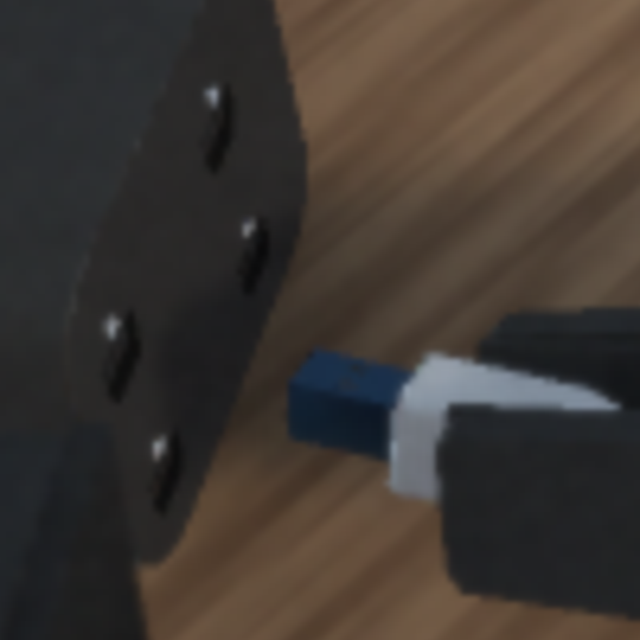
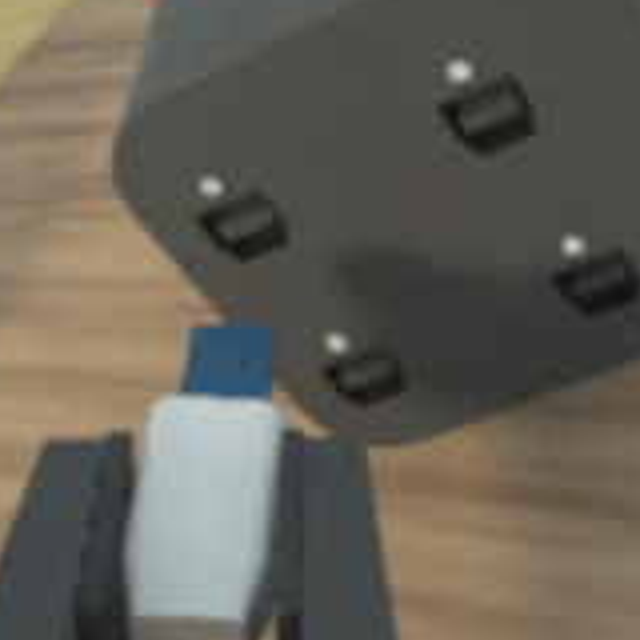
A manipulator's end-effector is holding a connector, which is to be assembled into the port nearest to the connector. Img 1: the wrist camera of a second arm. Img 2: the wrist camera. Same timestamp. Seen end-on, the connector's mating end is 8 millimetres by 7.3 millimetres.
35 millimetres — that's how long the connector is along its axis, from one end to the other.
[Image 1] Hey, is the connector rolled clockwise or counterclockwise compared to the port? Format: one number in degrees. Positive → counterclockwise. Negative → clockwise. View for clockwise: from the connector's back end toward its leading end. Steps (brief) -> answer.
Across its leading end, its midline runs from (296, 425) to (300, 364)
Matched to the port, that would run from (303, 412) to (294, 377)
So it's rolled about 32° clockwise
Answer: -32

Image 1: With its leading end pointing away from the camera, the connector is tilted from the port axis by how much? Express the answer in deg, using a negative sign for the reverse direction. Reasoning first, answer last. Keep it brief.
If it were straight, the connector would be seen about 74° from end-on
It's seen about 74° from end-on
Its back end leans 74 - 74 = 0°
Answer: 0

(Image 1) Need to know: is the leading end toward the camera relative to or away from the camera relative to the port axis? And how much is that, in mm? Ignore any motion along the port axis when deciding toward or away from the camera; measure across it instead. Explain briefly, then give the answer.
Image 1: leading end at (298, 395), port at (122, 360)
Image 2: leading end at (234, 350), port at (246, 228)
Let g be the gap along the axis, d the offset away from image 1's camera, and s the offset downward in image 1
s ≈ -0.7 mm
In image 1 it looks 18.6 mm out along the axis: 0.94 g + 0.35 d = 18.6
In image 2 it looks 0.9 mm across the axis (right is positive): 0.93 d - 0.38 s = 0.9
Solving: g = 19.5 mm, d = 0.7 mm
Answer: away, 0.7 mm
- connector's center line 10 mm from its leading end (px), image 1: (390, 417)
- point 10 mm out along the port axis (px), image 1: (209, 381)
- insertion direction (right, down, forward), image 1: [-0.98, -0.19, 0.10]
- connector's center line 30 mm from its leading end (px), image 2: (196, 598)
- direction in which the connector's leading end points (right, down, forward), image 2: [0.02, -0.62, 0.78]
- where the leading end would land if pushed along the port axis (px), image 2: (254, 227)
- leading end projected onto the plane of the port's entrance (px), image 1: (126, 353)
